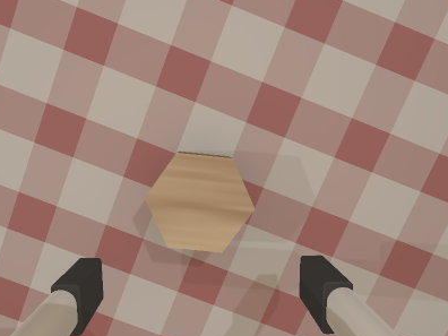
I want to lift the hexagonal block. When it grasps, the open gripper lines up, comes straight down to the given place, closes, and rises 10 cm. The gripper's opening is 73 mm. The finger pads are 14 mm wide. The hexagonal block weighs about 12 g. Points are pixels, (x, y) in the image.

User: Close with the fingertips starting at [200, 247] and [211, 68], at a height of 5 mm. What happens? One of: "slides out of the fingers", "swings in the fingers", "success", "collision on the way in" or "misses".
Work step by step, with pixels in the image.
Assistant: Way in: clear.
The fingers overlap it by 13 mm from their tips.
Width at the pads: 36 mm
Once gripped, the pads press on it head-on.
Weight: about 12 g
Center of mass: [199, 199], 2 mm horizontally from the middle of where it's gripped
The pads can hold that.
Answer: success
